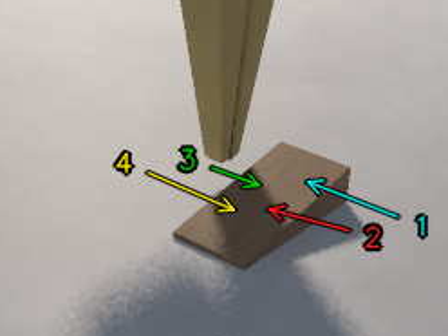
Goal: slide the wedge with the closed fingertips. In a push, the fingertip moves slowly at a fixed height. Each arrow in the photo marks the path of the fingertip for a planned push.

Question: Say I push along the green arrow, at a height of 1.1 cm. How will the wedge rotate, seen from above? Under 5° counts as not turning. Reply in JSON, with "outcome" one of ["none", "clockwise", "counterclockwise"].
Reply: {"outcome": "none"}

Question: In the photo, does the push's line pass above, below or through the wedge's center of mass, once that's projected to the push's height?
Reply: Through it

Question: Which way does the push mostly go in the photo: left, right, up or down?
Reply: right

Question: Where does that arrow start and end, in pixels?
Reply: From [211, 167] to [259, 185]
